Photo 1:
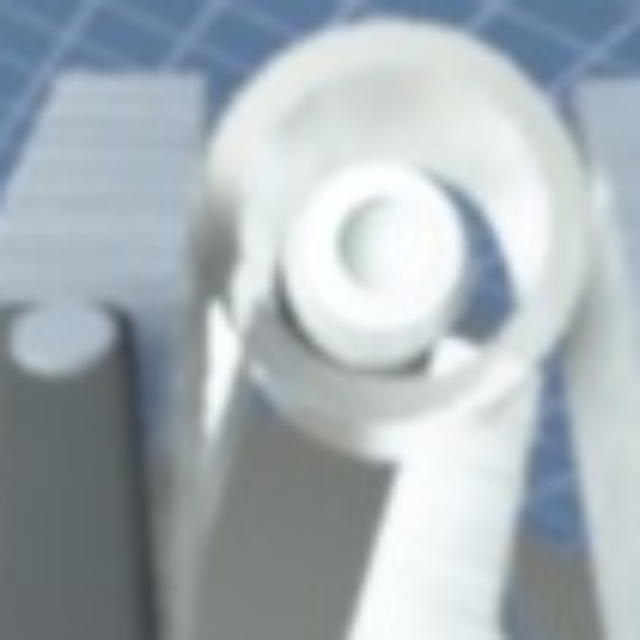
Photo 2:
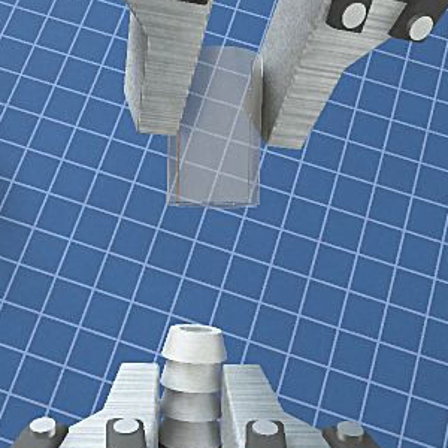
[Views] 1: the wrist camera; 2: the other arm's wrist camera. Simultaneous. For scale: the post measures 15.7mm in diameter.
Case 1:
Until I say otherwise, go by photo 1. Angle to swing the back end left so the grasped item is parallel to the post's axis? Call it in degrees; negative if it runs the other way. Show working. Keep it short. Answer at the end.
Leading end at (391, 291)
30 mm back along its center line: (393, 222)
If it were straight, that would be at (409, 241)
The difference has a component of 15.6 px left
At about 18.76 px/mm, that's 15.6 / 18.76 = 0.8 mm
Its back end leans asin(0.8 / 30) = 2° that way, so its leading end points right
Answer: -2
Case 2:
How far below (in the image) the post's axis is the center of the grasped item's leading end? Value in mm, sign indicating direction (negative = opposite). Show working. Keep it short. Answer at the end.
Leading end at (391, 291), post at (382, 245)
Gap along the axis ≈ 29.3 mm
Pushed straight on, it lands at (380, 324)
Its miss has a component of 79.1 px down in the image
Scale that way ≈ 13.43 px/mm
Offset = 79.1 / 13.43 = 5.9 mm
Answer: +5.9
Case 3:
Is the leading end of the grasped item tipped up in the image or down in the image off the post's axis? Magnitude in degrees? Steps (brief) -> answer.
Leading end at (391, 291)
30 mm back along its center line: (393, 222)
If it were straight, that would be at (409, 241)
The difference has a component of 19.3 px up in the image
At about 19.47 px/mm, that's 19.3 / 19.47 = 1.0 mm
Its back end leans asin(1.0 / 30) = 2° that way, so its leading end points down in the image
Answer: 2° down
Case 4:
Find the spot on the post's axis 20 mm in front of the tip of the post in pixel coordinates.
(389, 215)
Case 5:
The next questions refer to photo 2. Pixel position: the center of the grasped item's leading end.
(212, 205)
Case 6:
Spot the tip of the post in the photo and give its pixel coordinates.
(195, 329)
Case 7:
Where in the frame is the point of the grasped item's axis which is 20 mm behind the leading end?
(214, 115)
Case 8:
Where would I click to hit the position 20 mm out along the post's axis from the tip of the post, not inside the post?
(201, 245)
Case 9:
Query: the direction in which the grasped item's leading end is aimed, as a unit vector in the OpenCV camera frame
[-0.02, 1.00, 0.04]
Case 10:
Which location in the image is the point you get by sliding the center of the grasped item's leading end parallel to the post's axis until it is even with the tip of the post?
(204, 334)
